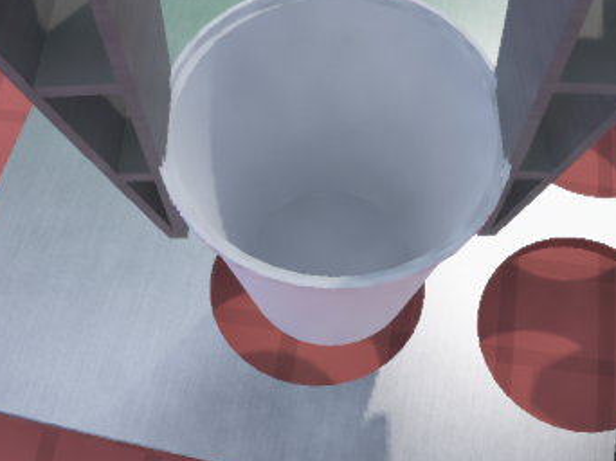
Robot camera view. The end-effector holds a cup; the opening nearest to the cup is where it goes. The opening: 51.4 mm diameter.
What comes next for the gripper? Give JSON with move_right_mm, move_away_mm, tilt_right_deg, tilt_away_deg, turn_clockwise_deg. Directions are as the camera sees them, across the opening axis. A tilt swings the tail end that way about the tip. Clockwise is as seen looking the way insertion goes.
{"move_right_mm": -2.9, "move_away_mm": 1.5, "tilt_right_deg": 0, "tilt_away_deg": 6, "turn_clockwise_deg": 0}

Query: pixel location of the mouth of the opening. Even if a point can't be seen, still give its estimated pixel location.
(317, 284)

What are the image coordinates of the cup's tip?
(330, 265)

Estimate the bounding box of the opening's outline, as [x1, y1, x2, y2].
[210, 193, 425, 385]

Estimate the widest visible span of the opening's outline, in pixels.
215 px

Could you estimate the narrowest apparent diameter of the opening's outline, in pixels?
191 px

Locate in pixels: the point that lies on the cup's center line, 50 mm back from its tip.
(333, 155)

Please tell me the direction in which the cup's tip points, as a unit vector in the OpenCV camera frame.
[-0.01, 0.37, 0.93]

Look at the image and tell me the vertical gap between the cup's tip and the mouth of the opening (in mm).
12 mm

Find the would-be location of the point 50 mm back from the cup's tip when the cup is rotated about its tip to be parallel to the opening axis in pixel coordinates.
(333, 128)

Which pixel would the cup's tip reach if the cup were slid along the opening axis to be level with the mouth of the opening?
(329, 289)

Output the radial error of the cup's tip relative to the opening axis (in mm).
3 mm
